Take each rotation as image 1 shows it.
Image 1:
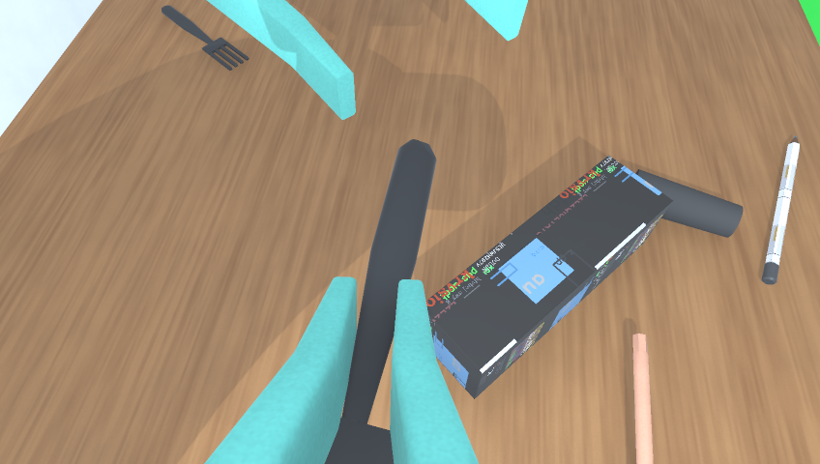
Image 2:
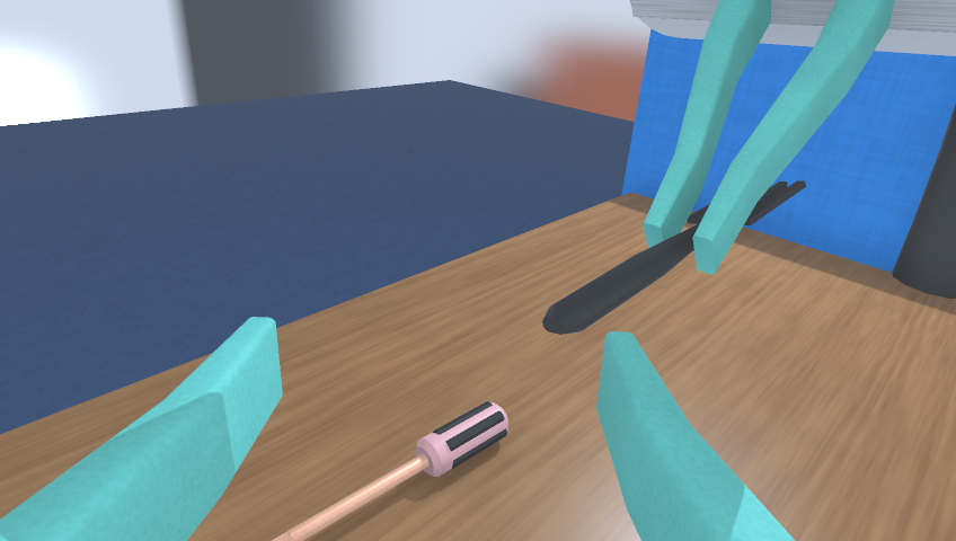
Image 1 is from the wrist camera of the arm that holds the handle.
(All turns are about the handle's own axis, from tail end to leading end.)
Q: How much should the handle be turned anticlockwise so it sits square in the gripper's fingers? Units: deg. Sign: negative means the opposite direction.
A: +16

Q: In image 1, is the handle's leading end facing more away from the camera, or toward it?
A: away

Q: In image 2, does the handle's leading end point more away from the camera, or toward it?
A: toward
